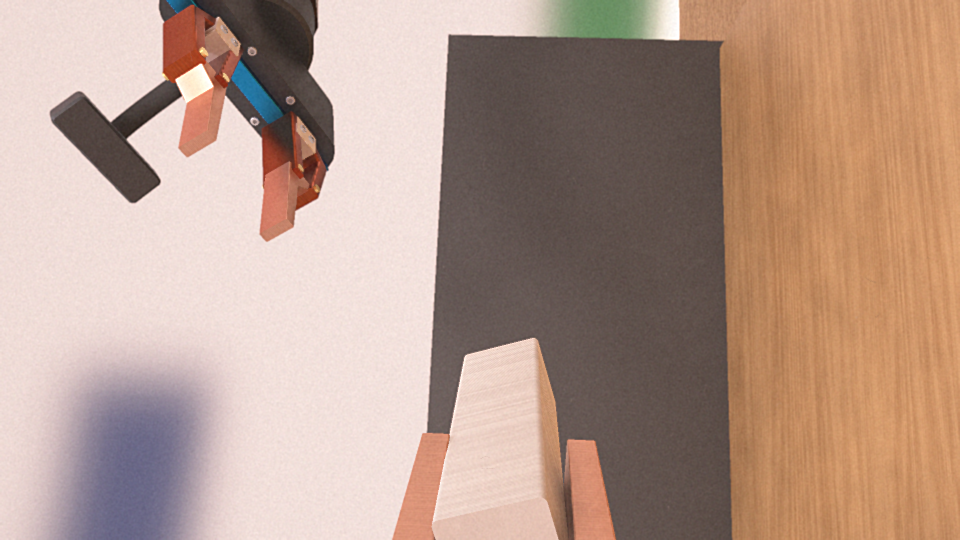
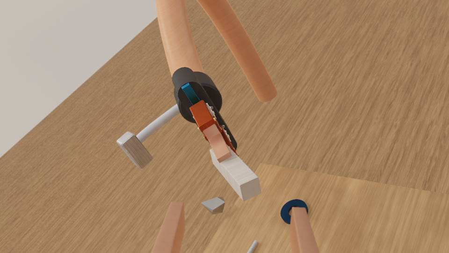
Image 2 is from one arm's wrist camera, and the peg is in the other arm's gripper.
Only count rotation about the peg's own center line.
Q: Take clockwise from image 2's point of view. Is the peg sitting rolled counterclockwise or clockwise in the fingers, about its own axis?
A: clockwise
